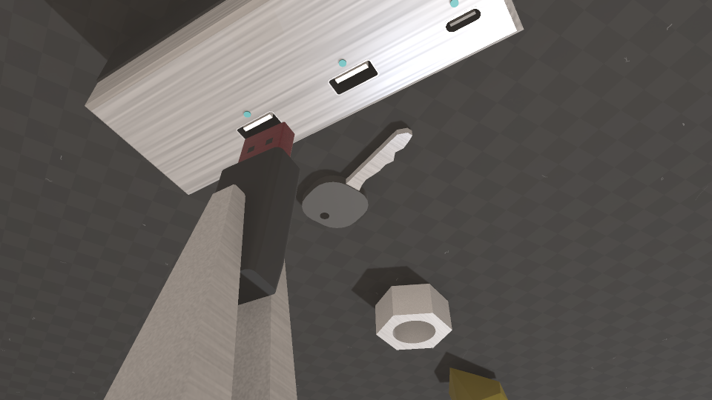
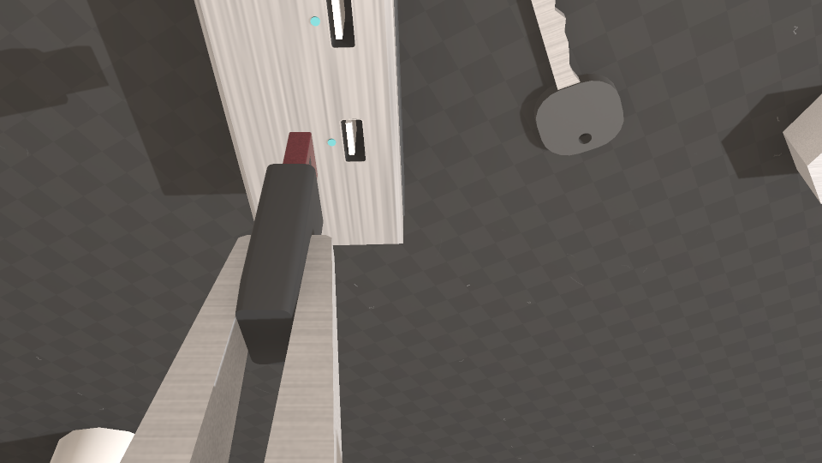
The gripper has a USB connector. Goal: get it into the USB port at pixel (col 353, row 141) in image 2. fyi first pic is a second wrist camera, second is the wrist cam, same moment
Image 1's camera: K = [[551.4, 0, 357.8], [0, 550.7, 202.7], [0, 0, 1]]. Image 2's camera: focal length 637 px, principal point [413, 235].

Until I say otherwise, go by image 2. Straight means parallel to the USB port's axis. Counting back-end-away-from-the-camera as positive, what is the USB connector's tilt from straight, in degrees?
3 degrees
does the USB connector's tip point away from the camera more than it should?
no
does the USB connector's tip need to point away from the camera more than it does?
yes
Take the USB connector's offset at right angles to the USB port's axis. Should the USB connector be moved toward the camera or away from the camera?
away from the camera
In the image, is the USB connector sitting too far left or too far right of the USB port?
Left
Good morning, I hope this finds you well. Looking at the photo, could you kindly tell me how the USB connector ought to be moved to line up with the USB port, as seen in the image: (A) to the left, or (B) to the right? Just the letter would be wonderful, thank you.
B
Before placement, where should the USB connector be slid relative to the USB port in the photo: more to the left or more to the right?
It should be slid more to the right.
